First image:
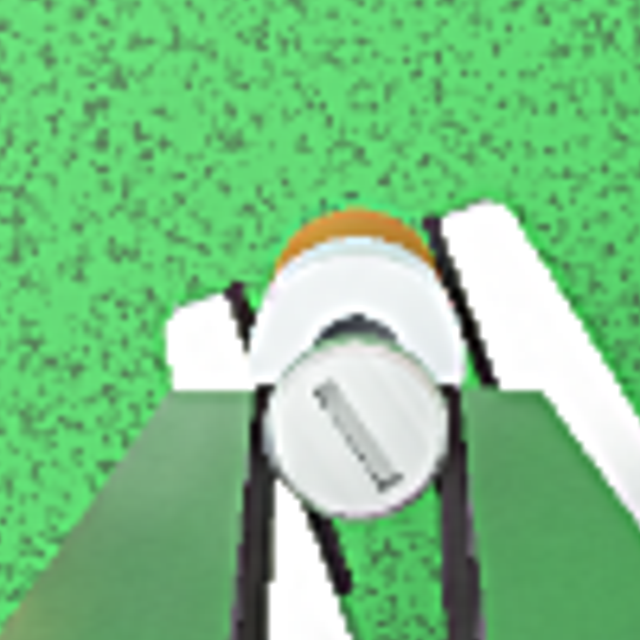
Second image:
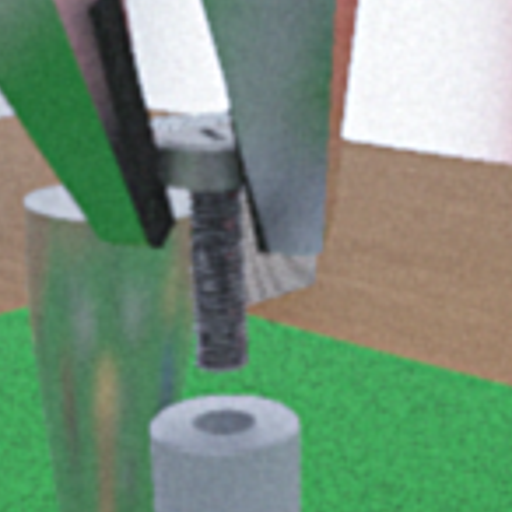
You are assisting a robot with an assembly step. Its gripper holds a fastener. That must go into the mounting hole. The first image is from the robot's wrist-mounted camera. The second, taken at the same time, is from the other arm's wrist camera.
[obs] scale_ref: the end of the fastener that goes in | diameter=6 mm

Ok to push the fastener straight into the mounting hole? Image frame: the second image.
Yes. It's lined up and straight, so slide it straight in.
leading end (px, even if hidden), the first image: [356, 374]
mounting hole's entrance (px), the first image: [356, 361]
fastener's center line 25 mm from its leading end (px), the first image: [357, 434]
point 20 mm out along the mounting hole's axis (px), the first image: [356, 404]
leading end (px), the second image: [222, 363]
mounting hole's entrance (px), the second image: [224, 421]
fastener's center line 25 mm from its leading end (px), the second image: [213, 135]
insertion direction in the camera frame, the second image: [0.04, 0.98, 0.18]
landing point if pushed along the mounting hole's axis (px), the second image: [224, 421]
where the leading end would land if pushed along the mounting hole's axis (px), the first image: [356, 361]
